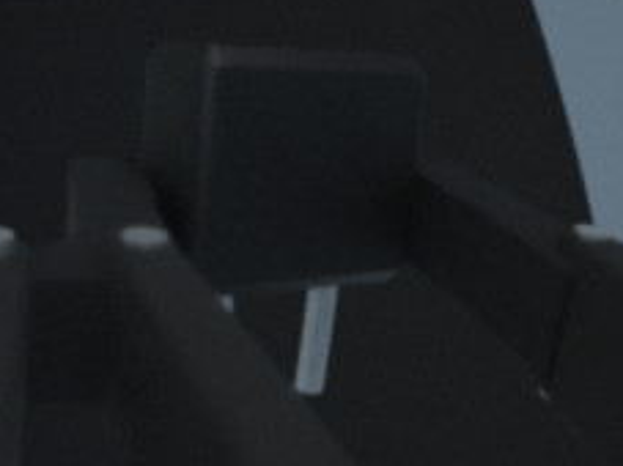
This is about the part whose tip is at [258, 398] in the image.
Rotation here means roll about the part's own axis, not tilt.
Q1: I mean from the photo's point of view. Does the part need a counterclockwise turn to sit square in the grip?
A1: no

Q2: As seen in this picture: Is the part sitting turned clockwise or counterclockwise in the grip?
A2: counterclockwise

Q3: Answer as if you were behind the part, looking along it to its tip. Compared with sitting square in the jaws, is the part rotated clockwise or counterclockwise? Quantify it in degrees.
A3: 18° counterclockwise
